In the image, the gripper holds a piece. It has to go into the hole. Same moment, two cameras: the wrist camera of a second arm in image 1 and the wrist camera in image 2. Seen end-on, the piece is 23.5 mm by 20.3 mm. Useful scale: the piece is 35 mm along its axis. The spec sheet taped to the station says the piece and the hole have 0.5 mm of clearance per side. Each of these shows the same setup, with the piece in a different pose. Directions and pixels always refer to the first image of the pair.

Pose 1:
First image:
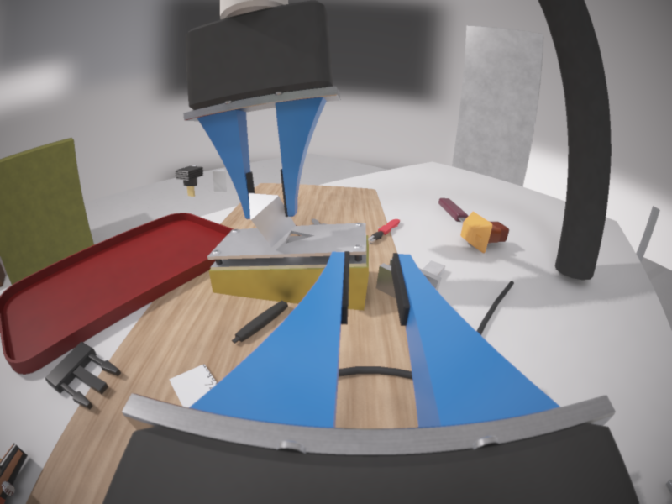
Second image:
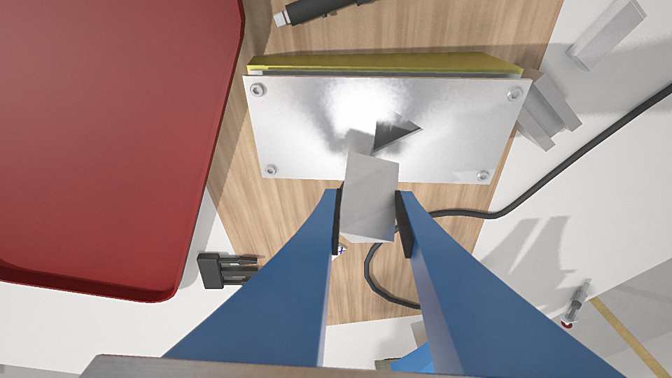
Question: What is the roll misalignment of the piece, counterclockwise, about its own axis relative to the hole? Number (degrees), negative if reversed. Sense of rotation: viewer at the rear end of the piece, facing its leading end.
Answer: +13
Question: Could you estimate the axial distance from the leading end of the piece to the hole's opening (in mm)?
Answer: 10.1 mm

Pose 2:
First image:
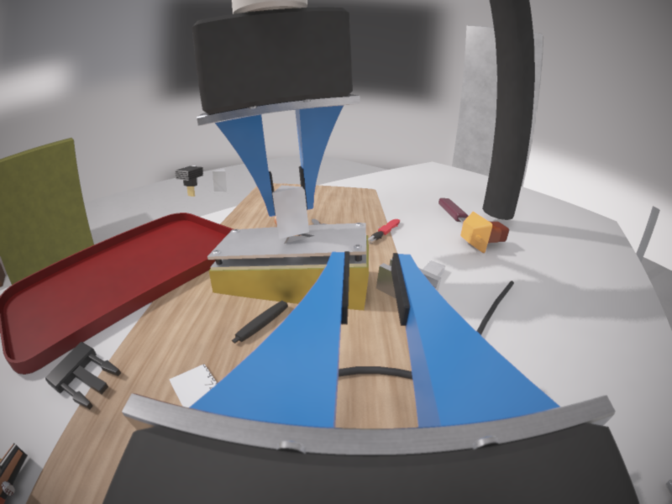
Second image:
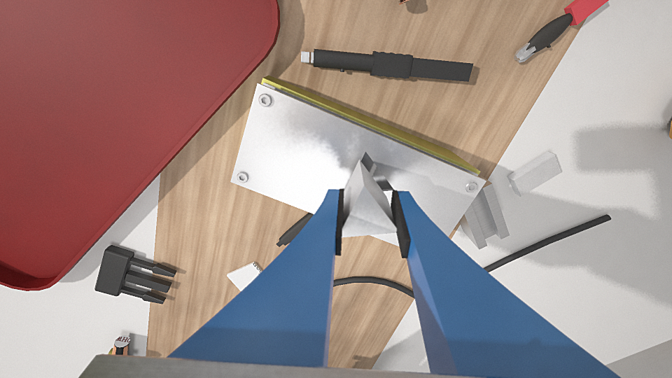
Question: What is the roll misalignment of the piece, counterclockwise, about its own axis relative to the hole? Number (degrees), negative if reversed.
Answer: -1
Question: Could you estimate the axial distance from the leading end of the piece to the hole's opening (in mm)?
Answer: 4.6 mm

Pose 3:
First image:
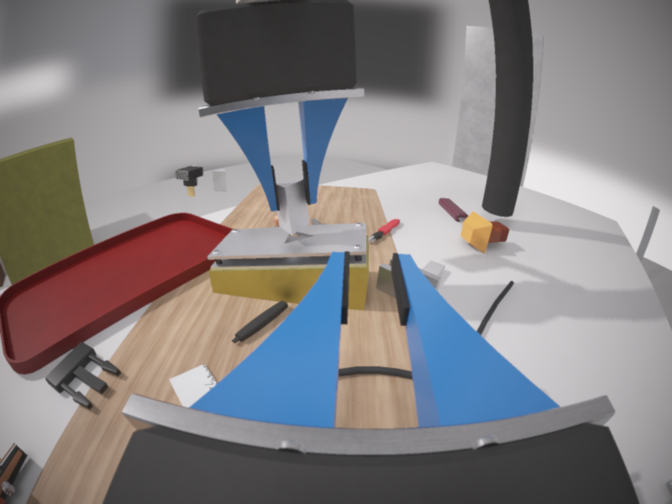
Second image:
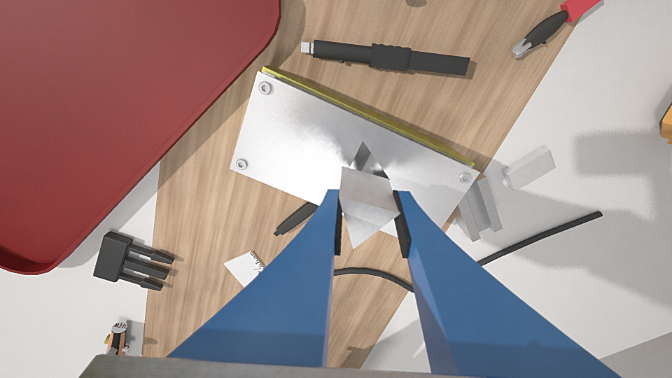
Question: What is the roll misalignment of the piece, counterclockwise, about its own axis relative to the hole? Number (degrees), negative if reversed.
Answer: +38
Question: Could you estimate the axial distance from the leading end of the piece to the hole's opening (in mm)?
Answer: 9.3 mm

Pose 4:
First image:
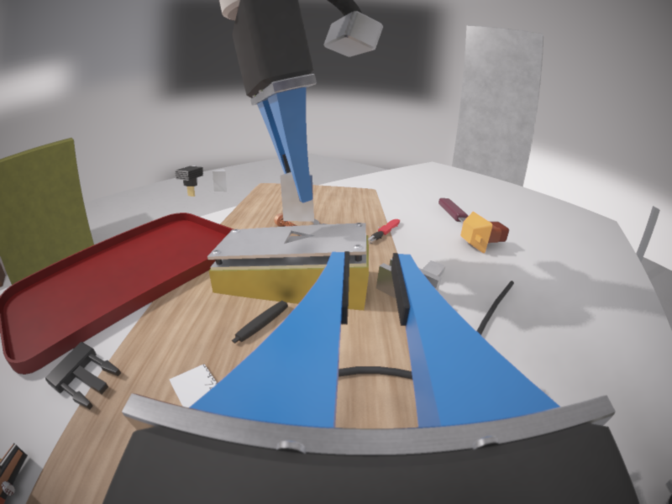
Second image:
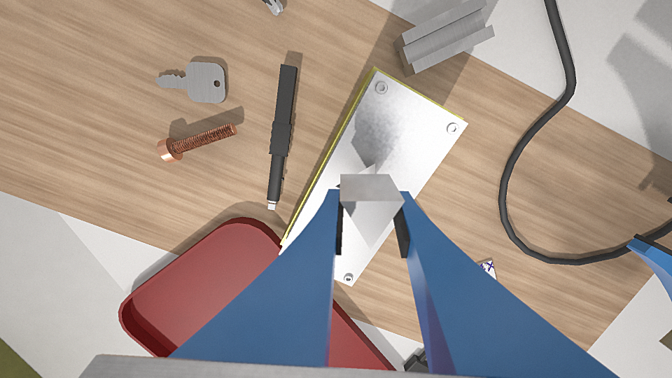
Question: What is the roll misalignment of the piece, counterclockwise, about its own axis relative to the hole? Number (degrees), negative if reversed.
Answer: -32
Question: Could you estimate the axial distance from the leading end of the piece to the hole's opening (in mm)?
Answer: 14.4 mm

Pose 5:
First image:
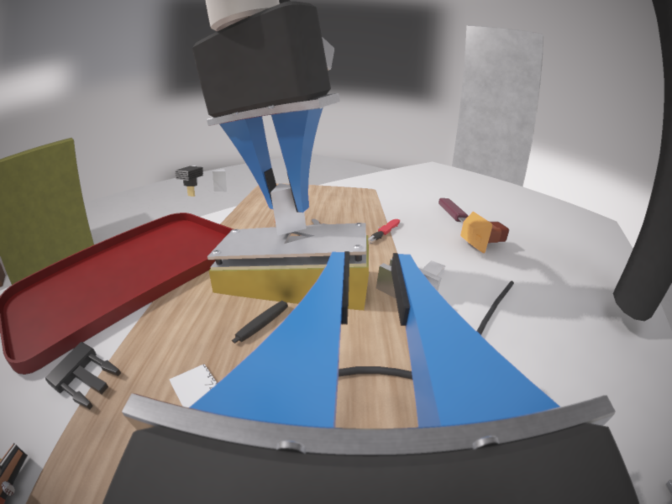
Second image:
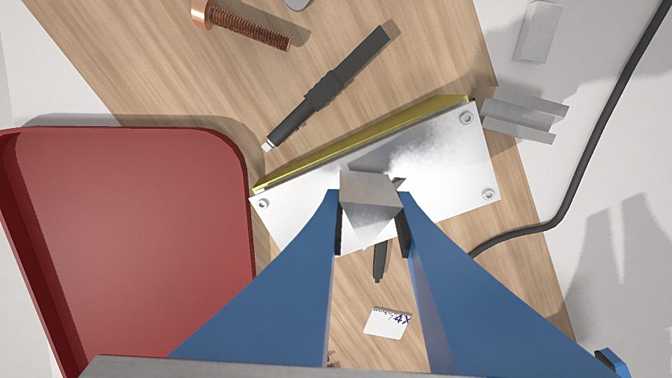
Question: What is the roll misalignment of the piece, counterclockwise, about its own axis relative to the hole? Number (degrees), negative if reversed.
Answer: 0
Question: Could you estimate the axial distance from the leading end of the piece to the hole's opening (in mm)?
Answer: 3.8 mm
